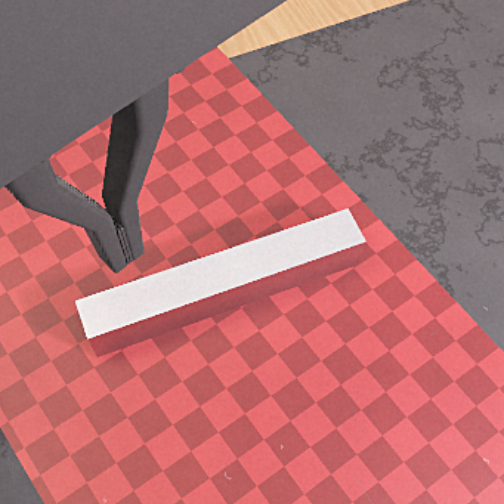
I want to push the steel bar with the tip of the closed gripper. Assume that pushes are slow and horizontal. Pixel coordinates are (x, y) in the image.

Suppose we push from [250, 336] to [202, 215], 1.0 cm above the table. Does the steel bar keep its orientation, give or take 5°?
No.
